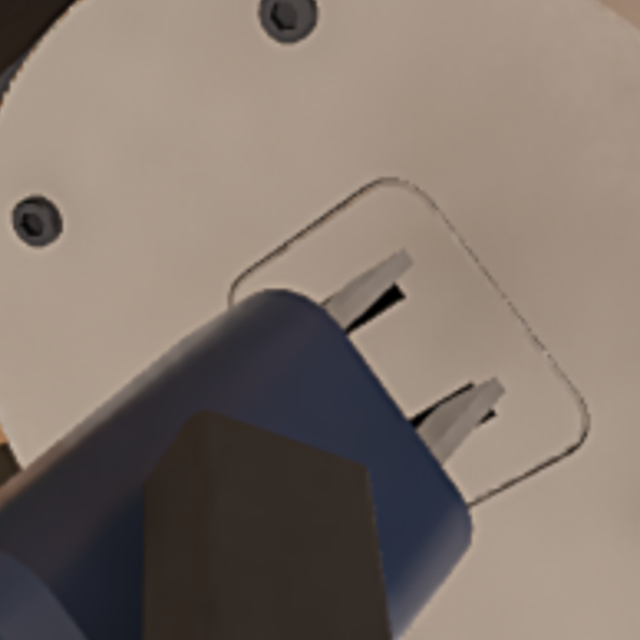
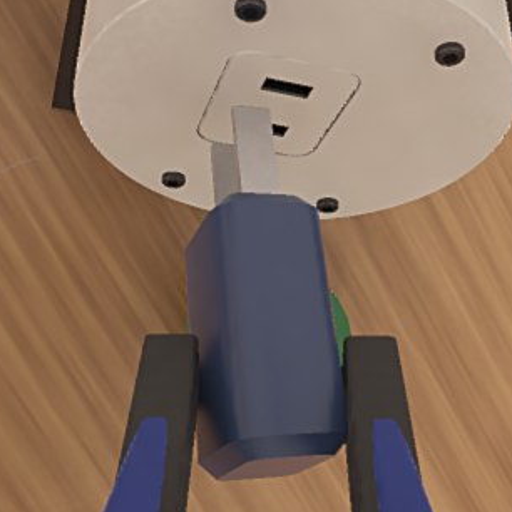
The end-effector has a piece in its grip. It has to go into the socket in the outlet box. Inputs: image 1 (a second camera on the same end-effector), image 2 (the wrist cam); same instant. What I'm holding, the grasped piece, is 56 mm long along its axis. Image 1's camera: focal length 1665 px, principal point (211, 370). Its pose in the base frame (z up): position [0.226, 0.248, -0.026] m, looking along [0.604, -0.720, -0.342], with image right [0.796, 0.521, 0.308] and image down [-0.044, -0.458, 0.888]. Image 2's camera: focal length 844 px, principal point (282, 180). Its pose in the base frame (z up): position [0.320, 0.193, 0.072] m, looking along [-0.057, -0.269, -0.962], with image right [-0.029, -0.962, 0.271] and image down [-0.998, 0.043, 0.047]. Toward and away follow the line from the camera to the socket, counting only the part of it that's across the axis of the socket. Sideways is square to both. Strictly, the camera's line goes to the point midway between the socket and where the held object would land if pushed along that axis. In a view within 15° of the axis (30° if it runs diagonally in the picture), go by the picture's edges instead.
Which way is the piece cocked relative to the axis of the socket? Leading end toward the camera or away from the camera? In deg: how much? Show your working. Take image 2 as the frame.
If it were straight, the piece would be seen about 56° from end-on
It's seen about 60° from end-on
Its back end leans 60 - 56 = 4° away from the camera, so its leading end points toward the camera
So: 4° toward
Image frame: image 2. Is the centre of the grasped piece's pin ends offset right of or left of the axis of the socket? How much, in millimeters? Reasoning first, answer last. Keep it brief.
Leading end at (238, 126), socket at (275, 108)
Gap along the axis ≈ 4.0 mm
Pushed straight in, it lands at (239, 107)
Its miss has a component of 35.8 px left
Scale that way ≈ 5.76 px/mm
Offset = 35.8 / 5.76 = 6.2 mm
So: 6.2 mm left
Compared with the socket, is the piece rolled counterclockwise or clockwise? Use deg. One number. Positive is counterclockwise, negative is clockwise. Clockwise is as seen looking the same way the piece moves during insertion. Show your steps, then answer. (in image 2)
Across its leading end, its midline runs from (221, 125) to (256, 128)
Matched to the socket, that would run from (220, 125) to (256, 128)
So it's rolled about 1° clockwise
So: -1
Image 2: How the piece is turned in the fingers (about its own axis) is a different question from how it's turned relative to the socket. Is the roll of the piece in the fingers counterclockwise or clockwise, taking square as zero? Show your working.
Across its leading end, its midline runs from (221, 125) to (256, 128)
Square in the fingers, that would run from (220, 128) to (257, 125)
So it's rolled about 19° clockwise
So: clockwise
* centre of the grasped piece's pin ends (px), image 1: (429, 333)
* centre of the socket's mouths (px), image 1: (402, 362)
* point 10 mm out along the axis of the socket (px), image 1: (362, 413)
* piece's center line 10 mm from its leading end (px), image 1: (374, 389)
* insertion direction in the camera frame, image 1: [0.41, -0.42, 0.81]
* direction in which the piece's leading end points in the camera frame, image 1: [0.52, -0.45, 0.73]
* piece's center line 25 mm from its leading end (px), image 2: (252, 263)
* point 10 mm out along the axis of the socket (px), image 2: (274, 157)
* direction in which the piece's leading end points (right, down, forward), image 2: [-0.11, -0.89, 0.44]
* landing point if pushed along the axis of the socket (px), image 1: (443, 314)
